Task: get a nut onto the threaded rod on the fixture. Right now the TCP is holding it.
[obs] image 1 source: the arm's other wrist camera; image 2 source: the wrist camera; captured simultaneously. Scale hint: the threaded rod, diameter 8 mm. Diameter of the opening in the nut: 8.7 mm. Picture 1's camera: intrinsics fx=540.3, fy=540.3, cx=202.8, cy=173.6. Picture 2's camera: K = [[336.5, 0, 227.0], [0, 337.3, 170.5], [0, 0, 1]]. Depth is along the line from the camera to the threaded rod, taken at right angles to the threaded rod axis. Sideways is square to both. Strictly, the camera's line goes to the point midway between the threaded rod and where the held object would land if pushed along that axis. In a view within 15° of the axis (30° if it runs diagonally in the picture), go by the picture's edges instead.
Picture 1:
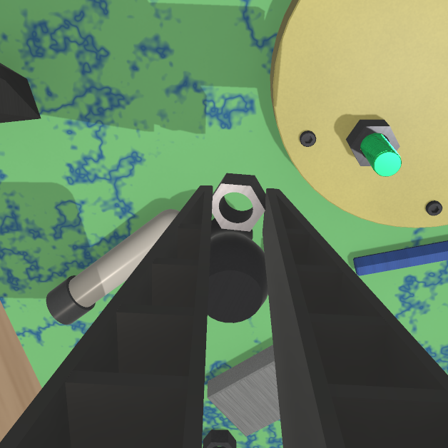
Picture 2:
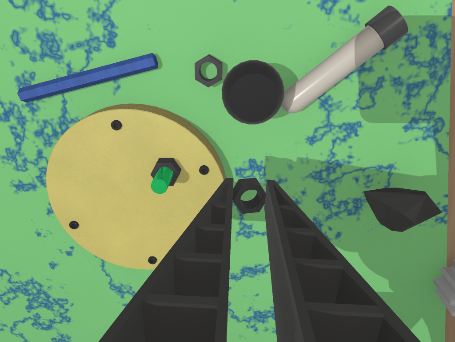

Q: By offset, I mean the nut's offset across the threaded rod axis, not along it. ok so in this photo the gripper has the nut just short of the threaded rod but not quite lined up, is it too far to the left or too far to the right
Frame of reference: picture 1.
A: too far to the left
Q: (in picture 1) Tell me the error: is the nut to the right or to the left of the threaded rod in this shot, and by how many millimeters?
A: To the left, 39.4 millimeters
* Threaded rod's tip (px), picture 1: (387,164)
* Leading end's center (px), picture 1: (240,195)
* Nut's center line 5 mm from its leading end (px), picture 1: (237,204)
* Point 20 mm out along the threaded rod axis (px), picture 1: (410,196)
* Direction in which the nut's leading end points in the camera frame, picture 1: [0.24, -0.40, 0.88]
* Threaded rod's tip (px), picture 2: (158,186)
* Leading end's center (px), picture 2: (247,191)
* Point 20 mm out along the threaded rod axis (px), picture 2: (148,208)
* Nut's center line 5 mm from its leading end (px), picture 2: (249,197)
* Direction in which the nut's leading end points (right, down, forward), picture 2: [-0.17, -0.39, 0.90]
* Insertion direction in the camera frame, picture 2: [0.04, -0.41, 0.91]
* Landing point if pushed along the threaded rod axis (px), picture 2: (246,179)
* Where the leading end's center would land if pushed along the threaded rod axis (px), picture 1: (239,176)
